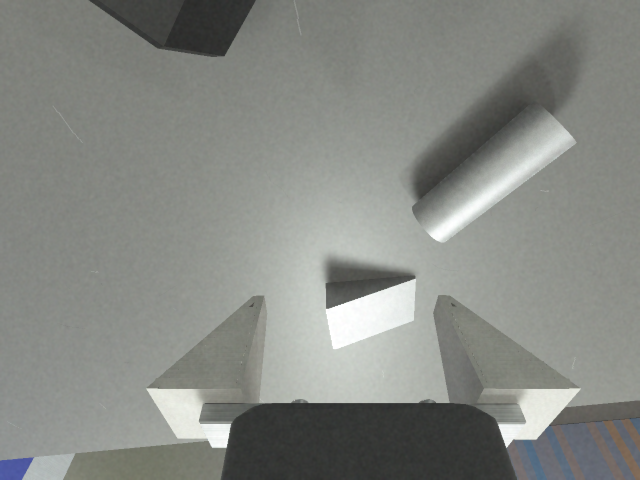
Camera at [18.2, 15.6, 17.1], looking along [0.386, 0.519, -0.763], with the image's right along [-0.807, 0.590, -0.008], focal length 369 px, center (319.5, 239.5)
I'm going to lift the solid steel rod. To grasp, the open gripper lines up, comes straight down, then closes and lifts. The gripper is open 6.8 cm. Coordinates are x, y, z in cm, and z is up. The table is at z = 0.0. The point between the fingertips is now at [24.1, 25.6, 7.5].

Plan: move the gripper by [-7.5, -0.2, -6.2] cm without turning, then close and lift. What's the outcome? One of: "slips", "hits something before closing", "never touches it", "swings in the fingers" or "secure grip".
hits something before closing

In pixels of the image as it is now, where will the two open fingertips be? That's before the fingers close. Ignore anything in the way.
[404, 131] and [557, 130]
